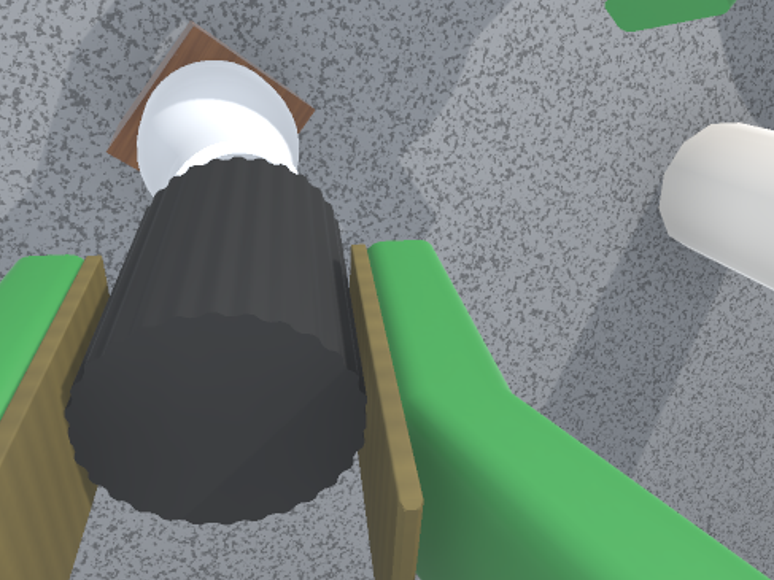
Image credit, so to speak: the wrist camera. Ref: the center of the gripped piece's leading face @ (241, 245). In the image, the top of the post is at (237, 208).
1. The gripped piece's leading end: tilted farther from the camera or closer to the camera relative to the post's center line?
closer
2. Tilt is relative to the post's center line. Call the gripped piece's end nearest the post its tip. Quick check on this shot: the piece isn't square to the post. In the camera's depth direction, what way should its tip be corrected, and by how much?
Away from the camera, 8.4°
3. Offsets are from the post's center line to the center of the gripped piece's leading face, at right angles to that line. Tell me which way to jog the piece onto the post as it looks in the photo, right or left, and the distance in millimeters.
Right, 0.9 millimeters
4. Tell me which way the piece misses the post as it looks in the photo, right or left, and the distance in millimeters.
Left, 0.9 millimeters
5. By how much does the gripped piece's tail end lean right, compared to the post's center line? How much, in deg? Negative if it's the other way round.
-12.4
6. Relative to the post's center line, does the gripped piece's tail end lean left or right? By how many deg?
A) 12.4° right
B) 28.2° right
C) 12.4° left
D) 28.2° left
C
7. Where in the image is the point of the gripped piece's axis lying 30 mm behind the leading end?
(222, 414)
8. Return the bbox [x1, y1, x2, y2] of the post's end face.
[168, 143, 303, 270]
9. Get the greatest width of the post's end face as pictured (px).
137 px
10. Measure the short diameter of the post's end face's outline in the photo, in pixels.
124 px
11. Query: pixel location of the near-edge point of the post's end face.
(220, 146)
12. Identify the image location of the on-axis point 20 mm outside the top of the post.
(251, 256)
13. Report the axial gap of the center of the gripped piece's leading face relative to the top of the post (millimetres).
15.5 mm
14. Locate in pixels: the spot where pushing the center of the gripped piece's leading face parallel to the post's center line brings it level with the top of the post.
(232, 209)
